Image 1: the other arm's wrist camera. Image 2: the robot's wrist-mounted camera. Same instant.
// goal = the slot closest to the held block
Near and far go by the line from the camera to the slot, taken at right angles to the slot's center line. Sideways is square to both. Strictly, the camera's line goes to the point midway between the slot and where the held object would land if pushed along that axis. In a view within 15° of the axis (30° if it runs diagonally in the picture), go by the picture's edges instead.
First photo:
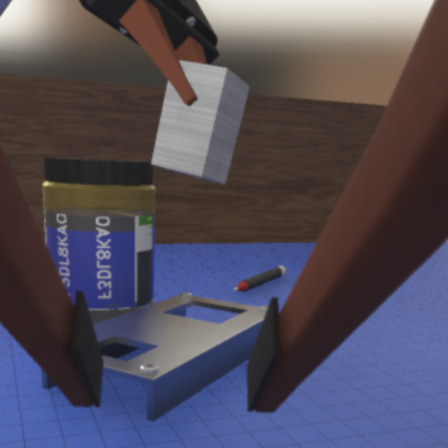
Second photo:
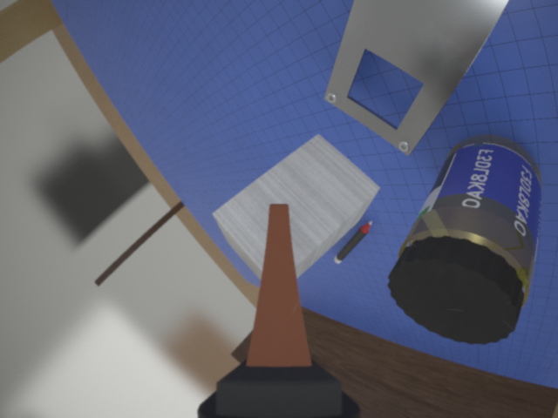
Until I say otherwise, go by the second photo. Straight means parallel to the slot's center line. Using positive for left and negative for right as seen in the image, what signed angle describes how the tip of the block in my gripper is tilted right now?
-6°
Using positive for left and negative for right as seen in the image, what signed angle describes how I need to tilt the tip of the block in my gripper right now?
6°
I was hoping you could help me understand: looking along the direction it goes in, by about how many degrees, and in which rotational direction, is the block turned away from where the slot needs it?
2° counterclockwise
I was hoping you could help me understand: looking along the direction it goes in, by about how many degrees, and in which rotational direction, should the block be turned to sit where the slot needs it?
2° clockwise
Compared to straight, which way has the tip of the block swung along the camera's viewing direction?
Toward the camera
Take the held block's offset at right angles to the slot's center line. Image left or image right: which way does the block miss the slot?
Image right
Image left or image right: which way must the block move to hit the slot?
Image left
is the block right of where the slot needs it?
yes
